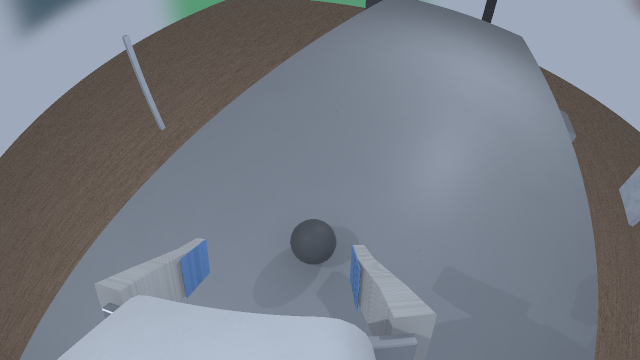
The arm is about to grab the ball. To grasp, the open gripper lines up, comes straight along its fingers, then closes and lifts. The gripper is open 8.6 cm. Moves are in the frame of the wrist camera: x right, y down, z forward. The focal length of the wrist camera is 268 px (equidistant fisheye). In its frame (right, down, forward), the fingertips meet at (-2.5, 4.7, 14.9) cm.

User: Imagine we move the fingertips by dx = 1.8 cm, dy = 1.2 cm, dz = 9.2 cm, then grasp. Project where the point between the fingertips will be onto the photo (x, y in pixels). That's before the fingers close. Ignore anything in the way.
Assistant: (311, 244)

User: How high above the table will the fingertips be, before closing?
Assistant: 2.4 cm

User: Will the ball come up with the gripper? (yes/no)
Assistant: yes
